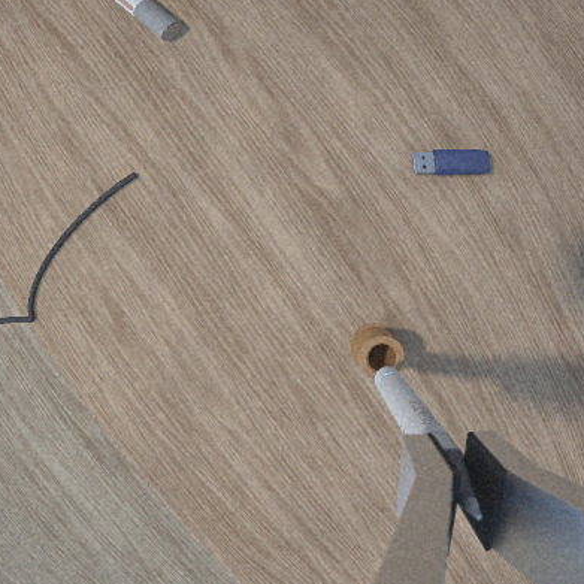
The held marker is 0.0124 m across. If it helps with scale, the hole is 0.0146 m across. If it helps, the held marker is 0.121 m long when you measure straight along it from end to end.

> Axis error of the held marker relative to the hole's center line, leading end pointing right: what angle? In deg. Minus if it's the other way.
-1

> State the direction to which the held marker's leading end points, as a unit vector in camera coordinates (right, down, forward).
[-0.01, -0.23, 0.97]

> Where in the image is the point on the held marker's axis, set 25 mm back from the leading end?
[398, 394]

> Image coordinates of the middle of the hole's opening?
[382, 358]

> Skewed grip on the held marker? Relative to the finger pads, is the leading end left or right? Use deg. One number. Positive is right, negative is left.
0

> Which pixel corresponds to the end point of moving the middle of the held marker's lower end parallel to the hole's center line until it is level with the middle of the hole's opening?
[381, 370]

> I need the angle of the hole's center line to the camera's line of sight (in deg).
16

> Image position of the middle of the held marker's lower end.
[387, 378]

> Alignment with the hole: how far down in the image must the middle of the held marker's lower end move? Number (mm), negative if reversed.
-6

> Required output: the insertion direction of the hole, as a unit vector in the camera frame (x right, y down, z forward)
[0.01, -0.23, 0.97]

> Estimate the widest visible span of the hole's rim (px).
28

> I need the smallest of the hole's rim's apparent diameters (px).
27
